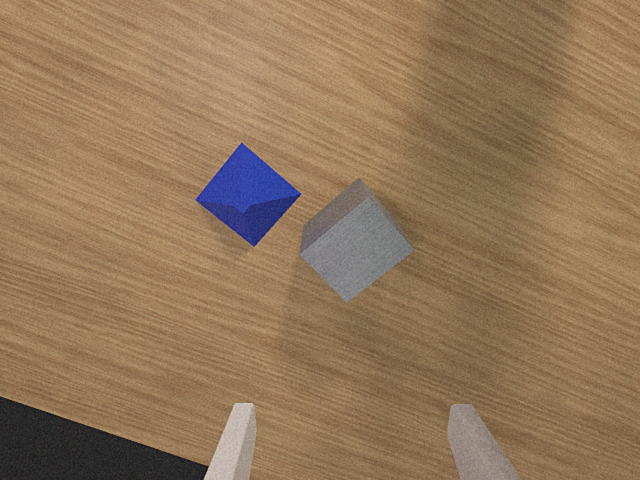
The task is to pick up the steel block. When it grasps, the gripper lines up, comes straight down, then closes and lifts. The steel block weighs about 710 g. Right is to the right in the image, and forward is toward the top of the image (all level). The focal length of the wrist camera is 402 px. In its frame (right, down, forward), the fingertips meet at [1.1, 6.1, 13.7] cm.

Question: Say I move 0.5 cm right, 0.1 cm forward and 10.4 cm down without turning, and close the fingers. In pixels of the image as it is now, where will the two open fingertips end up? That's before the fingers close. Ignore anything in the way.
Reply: [291, 281] and [404, 282]

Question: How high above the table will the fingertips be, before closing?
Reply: 3.4 cm

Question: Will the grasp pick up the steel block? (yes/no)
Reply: no

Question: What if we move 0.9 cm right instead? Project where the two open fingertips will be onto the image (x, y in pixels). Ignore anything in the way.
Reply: [282, 417] and [476, 418]

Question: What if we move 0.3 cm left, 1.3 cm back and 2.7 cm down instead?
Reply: [260, 394] and [419, 395]

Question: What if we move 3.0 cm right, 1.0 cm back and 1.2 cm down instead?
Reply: [340, 414] and [515, 415]

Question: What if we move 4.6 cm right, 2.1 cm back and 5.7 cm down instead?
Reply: [368, 363] and [502, 363]
